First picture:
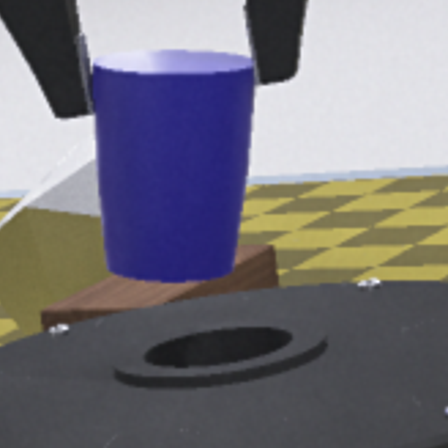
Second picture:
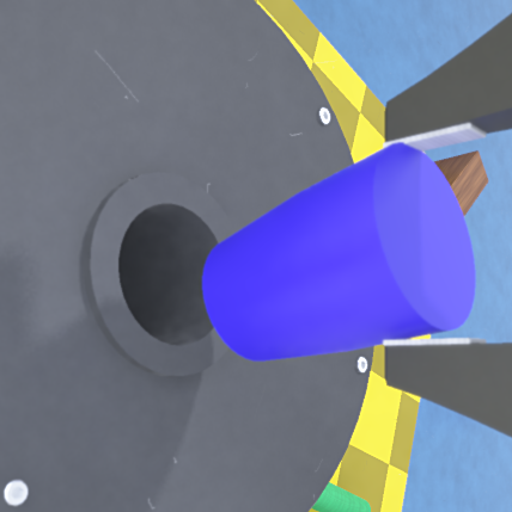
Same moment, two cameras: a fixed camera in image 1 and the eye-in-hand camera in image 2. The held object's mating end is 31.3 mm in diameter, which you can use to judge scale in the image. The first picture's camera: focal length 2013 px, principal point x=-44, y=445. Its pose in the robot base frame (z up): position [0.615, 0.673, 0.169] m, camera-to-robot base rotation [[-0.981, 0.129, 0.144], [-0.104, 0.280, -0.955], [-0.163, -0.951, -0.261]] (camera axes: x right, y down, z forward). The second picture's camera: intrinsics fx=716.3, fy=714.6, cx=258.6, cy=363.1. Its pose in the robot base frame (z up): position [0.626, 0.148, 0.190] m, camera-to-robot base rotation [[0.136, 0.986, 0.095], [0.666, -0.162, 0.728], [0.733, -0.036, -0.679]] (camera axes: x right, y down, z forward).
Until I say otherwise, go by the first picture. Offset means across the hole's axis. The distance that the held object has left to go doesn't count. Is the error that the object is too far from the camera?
No
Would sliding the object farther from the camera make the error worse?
No
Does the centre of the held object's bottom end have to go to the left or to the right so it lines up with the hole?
Right
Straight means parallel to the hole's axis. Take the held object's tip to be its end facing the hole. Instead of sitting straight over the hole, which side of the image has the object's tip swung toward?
Left
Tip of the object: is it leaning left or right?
Left.
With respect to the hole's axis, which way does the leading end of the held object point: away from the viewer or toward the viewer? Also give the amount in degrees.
3° away
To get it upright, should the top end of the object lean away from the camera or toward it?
away
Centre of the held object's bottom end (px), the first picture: x=169, y=267
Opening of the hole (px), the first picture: x=217, y=346
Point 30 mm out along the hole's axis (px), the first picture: x=198, y=206
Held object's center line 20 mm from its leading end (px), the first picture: x=172, y=171
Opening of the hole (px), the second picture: x=176, y=274
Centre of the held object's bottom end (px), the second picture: x=249, y=299
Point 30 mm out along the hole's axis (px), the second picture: x=277, y=256
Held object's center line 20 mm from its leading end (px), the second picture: x=325, y=272
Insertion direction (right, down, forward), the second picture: [-0.73, 0.04, 0.68]
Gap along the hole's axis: 0.019 m
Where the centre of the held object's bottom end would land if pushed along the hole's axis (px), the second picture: x=189, y=307
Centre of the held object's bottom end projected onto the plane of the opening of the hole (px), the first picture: x=181, y=354
